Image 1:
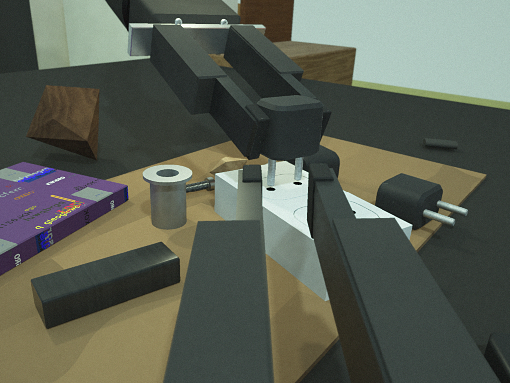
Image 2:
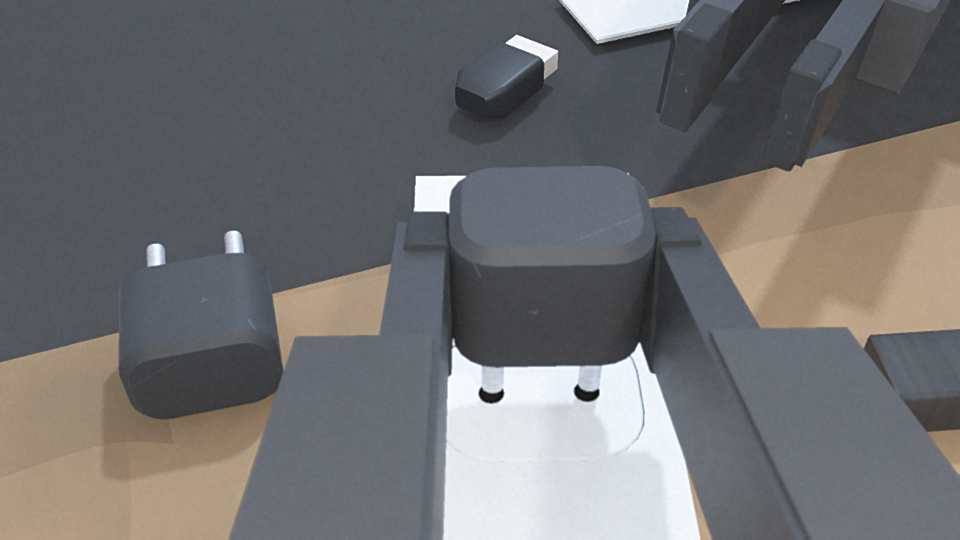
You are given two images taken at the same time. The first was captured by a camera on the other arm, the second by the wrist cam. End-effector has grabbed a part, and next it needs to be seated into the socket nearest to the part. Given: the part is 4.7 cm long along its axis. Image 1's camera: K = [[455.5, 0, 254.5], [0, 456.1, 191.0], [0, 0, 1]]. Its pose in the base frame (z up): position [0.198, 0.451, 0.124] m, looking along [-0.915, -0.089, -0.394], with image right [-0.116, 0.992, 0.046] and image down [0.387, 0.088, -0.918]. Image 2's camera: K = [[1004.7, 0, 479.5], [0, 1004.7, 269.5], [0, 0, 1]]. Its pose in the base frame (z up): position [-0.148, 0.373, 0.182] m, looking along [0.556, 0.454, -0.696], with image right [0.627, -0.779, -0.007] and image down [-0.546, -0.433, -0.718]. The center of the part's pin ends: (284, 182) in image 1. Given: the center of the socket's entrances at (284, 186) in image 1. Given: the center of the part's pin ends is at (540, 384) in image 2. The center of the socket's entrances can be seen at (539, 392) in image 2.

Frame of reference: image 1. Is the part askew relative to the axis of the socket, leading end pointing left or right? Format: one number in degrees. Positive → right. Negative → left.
0
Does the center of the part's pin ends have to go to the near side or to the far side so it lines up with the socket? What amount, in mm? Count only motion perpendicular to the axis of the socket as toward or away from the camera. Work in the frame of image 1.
0.1 mm to the far side
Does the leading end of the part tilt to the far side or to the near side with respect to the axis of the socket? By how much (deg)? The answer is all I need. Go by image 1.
0°
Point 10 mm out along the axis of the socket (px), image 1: (285, 169)
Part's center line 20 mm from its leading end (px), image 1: (287, 148)
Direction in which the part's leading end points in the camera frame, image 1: [-0.05, 0.92, 0.39]
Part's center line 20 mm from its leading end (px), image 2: (544, 315)
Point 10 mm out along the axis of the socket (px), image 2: (540, 359)
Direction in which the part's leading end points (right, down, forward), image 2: [0.01, 0.72, 0.70]
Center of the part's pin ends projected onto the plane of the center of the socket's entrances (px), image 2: (540, 392)
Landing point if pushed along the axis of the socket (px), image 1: (284, 186)
